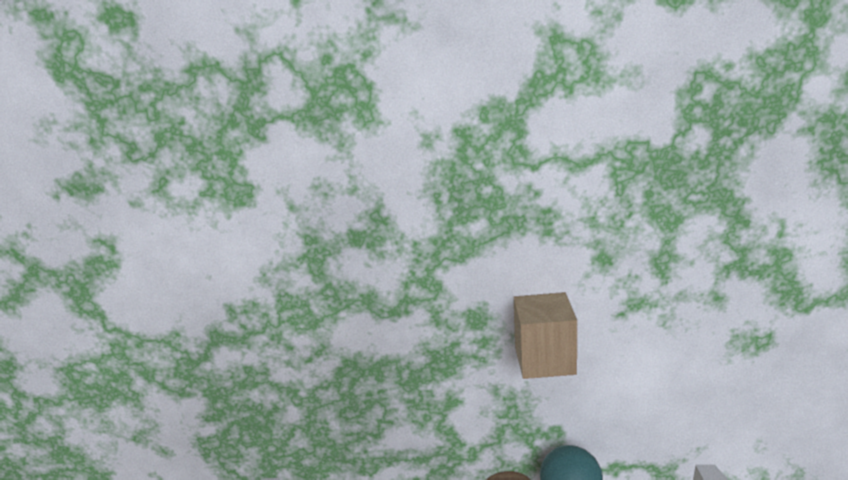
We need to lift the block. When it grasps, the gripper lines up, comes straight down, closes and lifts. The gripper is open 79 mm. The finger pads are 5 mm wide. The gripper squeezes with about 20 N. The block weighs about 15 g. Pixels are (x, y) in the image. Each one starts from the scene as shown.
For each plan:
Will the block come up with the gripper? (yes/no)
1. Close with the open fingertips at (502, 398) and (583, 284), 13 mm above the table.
yes
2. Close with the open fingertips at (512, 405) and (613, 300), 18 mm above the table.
no
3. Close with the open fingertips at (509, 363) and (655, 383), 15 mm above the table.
no
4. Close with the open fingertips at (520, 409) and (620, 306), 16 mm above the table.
no
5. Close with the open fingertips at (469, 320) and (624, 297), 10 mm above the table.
yes
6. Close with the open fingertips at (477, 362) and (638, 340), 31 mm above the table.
no
